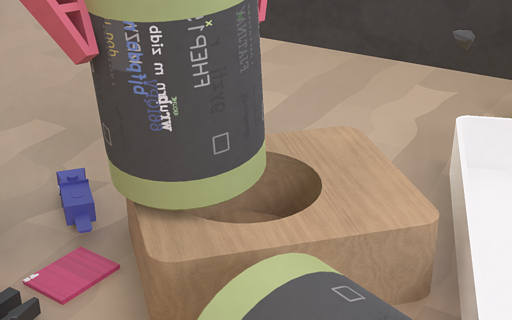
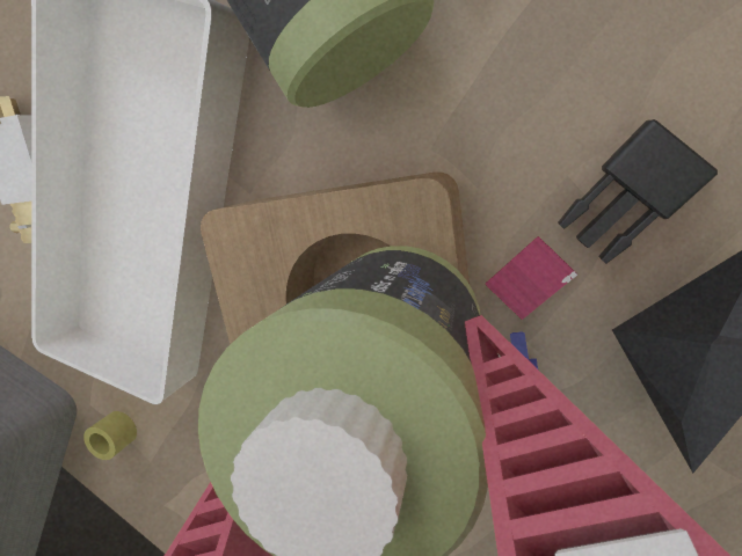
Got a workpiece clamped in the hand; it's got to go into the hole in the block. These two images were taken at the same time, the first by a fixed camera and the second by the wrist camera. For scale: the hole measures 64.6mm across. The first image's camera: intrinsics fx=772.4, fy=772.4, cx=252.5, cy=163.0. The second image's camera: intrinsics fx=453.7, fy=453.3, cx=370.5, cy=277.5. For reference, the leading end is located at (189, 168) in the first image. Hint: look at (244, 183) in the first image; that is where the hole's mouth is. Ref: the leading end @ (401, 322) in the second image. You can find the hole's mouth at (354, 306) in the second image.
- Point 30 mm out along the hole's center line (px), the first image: (243, 116)
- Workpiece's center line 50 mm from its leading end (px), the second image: (375, 371)
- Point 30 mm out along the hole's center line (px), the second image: (329, 334)
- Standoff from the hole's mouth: 7.0 mm
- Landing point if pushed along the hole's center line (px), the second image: (404, 316)
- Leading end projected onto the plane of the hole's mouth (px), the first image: (189, 183)
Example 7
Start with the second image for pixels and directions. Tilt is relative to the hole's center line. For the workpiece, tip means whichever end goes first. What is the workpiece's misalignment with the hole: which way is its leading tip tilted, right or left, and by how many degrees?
Left, 3 degrees
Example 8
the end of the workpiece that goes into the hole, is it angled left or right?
left
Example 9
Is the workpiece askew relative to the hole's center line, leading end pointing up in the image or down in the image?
Down
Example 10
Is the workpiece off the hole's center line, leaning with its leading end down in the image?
Yes
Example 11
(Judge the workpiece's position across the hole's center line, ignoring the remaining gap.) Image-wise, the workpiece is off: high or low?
Low
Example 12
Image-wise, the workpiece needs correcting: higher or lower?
Higher
